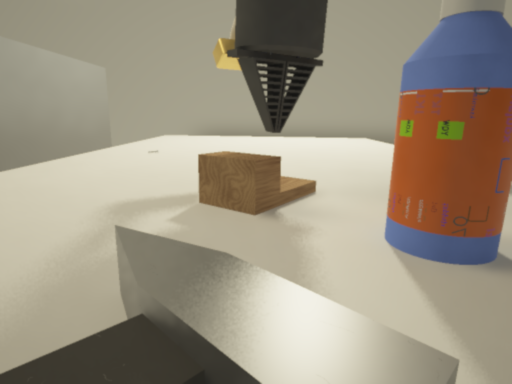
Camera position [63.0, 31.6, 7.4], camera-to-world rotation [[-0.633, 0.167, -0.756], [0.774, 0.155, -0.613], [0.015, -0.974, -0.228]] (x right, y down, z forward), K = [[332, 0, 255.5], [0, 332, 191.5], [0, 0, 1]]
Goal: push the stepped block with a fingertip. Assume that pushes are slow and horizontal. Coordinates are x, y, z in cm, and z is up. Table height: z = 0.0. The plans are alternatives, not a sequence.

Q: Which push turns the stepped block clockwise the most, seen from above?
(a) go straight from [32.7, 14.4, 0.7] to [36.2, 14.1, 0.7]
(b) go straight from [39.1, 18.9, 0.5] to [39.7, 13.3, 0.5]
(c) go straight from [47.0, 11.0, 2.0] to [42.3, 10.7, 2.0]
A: (c)

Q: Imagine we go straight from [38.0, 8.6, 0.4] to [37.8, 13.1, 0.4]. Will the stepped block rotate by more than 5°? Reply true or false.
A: true

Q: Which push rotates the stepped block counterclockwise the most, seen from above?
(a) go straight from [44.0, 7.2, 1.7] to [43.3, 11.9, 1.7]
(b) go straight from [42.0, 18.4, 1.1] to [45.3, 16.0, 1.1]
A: (a)
